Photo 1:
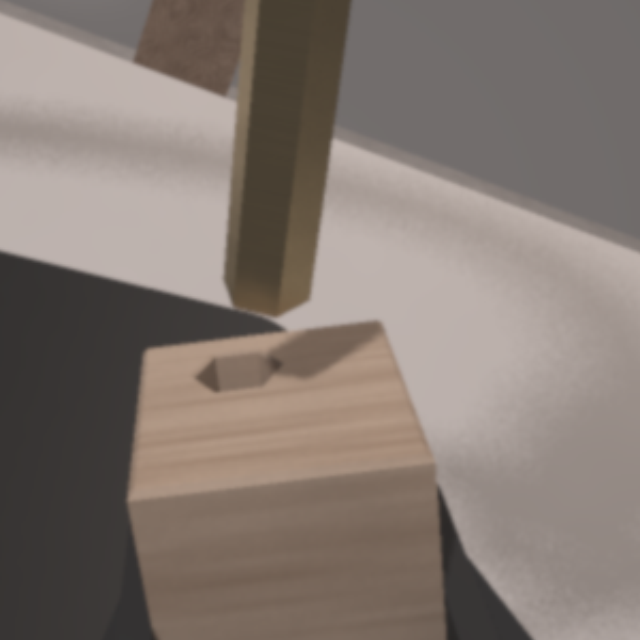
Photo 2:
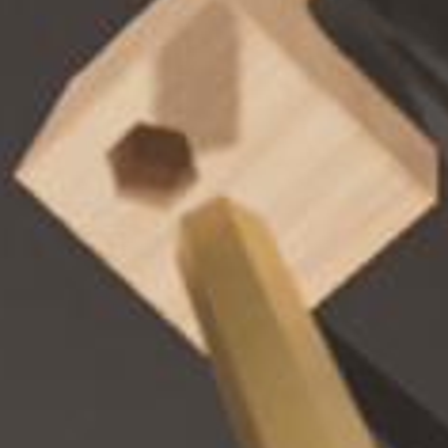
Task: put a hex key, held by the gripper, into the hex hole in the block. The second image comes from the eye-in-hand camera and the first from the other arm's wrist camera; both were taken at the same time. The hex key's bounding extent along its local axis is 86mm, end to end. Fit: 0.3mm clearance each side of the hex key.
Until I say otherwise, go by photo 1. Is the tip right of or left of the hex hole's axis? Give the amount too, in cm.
0.41 cm right
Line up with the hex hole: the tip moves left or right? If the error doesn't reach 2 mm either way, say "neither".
left
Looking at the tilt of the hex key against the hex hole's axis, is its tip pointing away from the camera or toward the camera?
away
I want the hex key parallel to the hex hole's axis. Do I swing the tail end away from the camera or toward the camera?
away
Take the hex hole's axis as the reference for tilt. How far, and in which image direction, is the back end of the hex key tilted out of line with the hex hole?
10° to the right
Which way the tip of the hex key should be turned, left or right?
It should be turned to the right.
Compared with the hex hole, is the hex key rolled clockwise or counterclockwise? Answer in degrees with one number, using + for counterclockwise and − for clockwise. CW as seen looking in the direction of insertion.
-20
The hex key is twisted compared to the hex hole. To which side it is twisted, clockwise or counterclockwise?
Clockwise
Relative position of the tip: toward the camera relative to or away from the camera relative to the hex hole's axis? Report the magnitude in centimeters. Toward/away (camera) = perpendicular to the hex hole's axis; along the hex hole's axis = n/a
0.72 cm toward
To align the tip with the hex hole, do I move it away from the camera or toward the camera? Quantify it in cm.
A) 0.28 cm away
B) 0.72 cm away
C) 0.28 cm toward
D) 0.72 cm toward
B
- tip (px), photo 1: (265, 294)
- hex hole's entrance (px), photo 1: (236, 369)
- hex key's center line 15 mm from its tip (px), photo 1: (279, 166)
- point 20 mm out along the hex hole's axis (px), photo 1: (213, 203)
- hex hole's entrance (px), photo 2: (151, 166)
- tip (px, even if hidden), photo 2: (217, 236)
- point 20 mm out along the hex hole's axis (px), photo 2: (117, 247)
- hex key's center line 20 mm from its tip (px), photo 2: (259, 336)
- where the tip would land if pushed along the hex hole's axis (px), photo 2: (232, 188)
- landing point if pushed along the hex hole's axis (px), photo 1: (278, 396)
